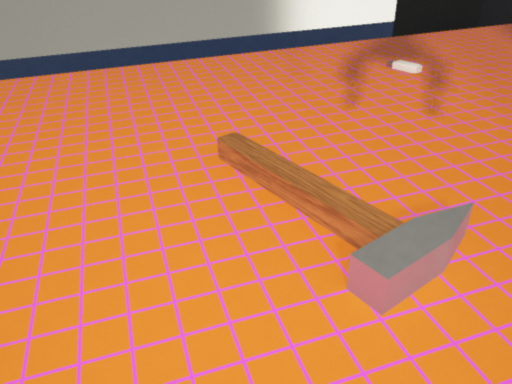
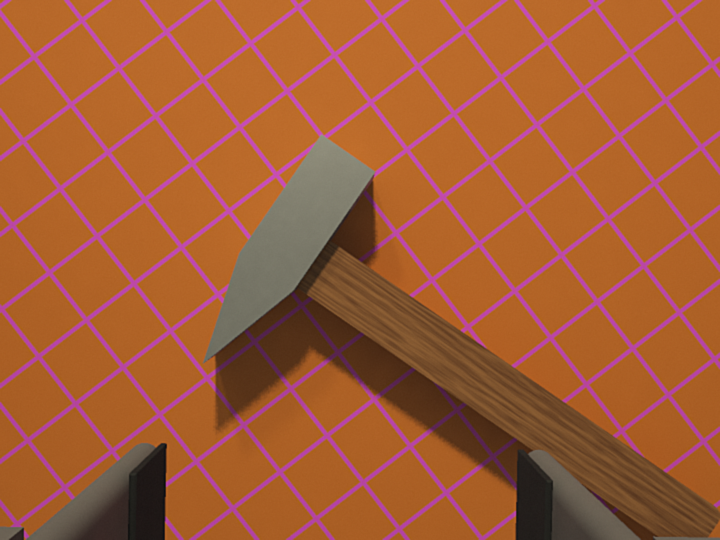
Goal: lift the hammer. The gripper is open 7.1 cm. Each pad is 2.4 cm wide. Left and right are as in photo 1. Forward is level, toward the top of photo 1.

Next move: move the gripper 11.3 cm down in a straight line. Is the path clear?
Yes.
